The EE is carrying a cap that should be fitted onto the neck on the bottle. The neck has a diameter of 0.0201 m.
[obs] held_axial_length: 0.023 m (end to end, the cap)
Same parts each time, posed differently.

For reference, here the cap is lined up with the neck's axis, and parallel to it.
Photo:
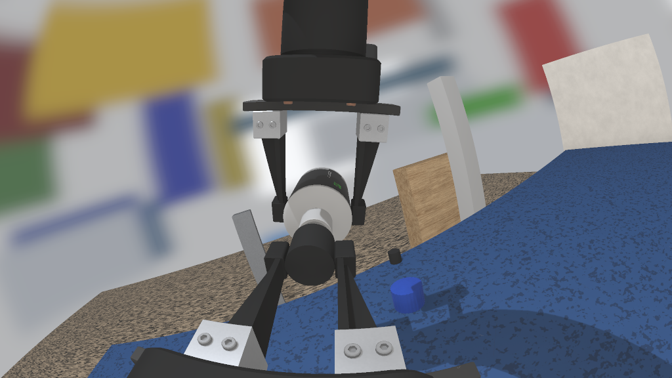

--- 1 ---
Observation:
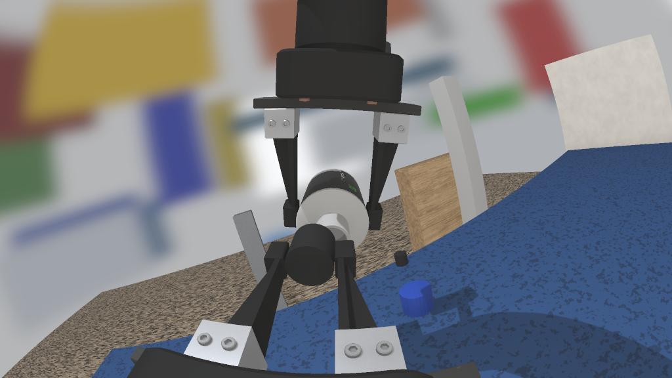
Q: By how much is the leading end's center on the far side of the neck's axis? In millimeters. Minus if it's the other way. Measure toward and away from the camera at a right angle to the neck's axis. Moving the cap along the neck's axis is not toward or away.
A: 1
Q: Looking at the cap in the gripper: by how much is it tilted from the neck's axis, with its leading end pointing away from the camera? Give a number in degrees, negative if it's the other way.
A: -1.2
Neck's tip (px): (331, 241)
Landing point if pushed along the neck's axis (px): (314, 241)
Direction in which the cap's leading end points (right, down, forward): [0.03, -0.31, 0.95]
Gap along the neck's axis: 1 mm

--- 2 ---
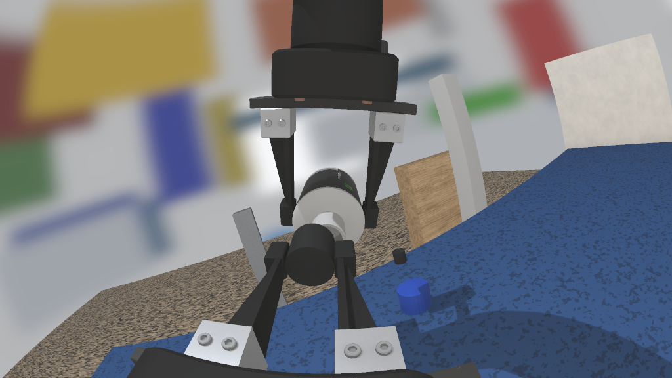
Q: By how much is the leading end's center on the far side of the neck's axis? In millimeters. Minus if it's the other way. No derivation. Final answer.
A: 1
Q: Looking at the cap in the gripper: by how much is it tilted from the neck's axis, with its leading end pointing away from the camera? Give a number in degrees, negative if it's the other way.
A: -1.6
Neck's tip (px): (327, 239)
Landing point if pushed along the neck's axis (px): (313, 240)
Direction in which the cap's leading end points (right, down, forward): [-0.01, -0.33, 0.95]
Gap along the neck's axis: 2 mm

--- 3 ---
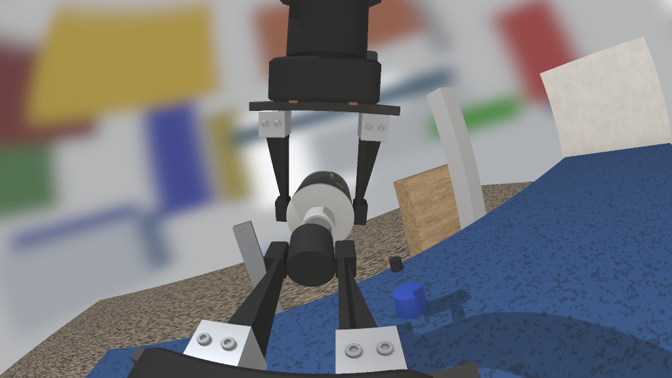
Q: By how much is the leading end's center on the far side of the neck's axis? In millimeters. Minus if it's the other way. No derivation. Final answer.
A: 1
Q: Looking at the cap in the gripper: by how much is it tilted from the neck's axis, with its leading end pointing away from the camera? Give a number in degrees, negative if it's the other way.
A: -9.2
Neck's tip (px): (317, 230)
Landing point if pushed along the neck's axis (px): (313, 232)
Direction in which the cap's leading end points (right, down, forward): [-0.07, -0.40, 0.91]
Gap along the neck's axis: 12 mm

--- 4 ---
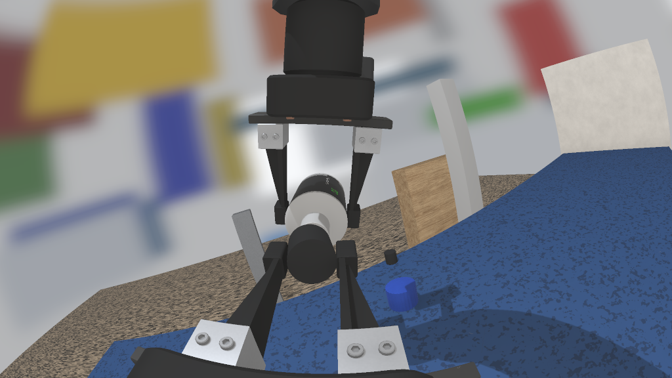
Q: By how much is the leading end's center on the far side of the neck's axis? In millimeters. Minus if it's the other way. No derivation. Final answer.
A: -7
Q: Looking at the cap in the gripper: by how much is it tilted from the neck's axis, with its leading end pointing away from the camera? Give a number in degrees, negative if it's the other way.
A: 9.5
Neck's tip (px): (313, 236)
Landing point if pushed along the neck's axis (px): (312, 226)
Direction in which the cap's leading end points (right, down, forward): [-0.16, -0.15, 0.98]
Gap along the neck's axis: 23 mm

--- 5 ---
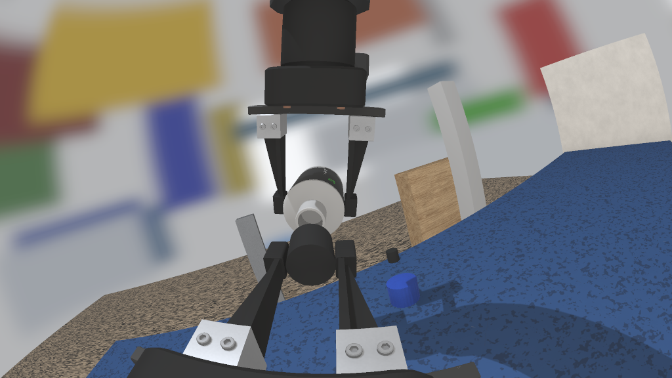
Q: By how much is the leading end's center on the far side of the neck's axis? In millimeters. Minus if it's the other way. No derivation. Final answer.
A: -1
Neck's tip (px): (310, 222)
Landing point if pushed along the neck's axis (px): (315, 221)
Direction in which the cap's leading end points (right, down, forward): [-0.09, -0.27, 0.96]
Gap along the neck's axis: 29 mm

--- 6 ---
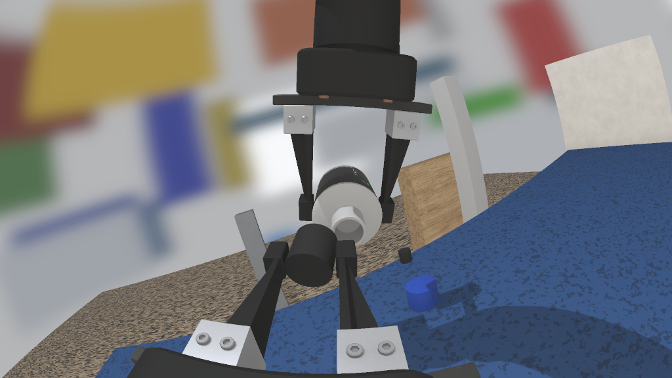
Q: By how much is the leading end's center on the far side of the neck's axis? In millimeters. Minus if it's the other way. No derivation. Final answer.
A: 1
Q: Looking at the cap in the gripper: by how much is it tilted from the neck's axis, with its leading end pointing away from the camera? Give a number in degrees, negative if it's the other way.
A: -11.2
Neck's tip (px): (349, 232)
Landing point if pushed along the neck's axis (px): (317, 233)
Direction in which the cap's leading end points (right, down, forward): [0.11, -0.46, 0.88]
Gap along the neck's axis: 8 mm

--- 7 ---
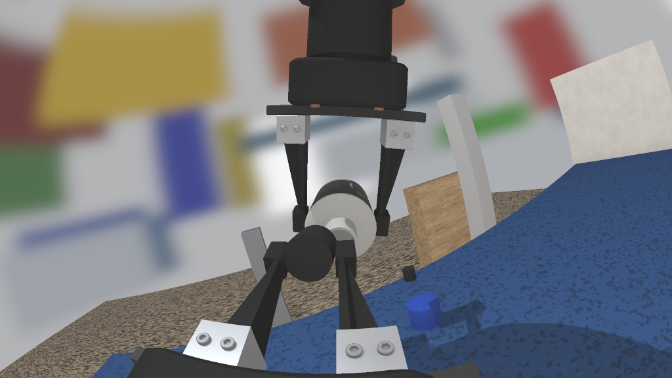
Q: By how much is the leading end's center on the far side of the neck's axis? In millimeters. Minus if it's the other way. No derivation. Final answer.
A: 2
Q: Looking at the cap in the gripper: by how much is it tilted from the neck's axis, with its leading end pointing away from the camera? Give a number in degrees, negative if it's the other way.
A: 8.5
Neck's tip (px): (339, 243)
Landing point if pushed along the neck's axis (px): (316, 243)
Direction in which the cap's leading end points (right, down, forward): [0.11, -0.05, 0.99]
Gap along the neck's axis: 2 mm
